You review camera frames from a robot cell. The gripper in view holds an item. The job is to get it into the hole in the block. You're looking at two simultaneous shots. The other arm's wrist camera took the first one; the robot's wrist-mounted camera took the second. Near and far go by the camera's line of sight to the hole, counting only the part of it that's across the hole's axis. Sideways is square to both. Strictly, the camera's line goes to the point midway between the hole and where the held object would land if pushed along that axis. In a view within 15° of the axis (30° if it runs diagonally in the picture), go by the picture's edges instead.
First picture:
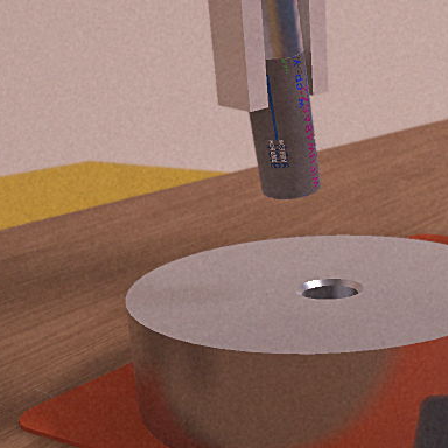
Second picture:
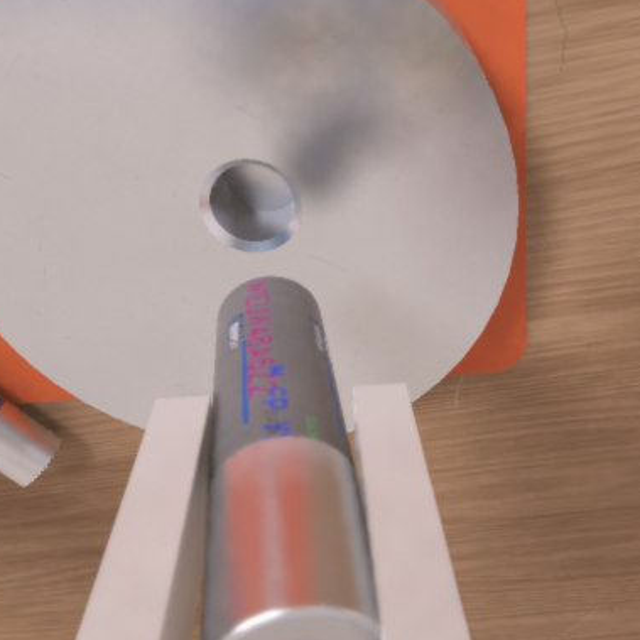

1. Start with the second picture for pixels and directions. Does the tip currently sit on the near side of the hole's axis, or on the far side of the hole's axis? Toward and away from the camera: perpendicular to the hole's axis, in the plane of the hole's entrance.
Far side

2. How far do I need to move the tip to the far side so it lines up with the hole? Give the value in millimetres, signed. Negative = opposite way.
-2.5

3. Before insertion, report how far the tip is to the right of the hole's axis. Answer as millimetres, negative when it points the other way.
+10.8

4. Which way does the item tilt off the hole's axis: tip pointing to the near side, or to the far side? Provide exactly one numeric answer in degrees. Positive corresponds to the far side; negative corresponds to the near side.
+8

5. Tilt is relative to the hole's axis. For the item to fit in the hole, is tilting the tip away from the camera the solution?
No

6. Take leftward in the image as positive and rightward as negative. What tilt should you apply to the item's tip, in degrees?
-9°

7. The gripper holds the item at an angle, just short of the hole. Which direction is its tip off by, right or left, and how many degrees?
Left, 9 degrees
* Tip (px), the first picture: (291, 188)
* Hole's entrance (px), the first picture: (329, 288)
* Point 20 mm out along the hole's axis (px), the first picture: (327, 230)
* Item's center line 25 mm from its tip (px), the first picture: (280, 110)
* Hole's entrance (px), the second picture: (250, 207)
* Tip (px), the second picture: (269, 321)
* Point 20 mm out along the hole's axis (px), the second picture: (231, 251)
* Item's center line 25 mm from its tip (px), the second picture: (277, 409)
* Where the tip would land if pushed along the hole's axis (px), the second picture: (293, 233)
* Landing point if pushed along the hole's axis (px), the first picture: (297, 292)

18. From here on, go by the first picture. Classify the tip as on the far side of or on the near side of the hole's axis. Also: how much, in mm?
Near side, 2.7 mm
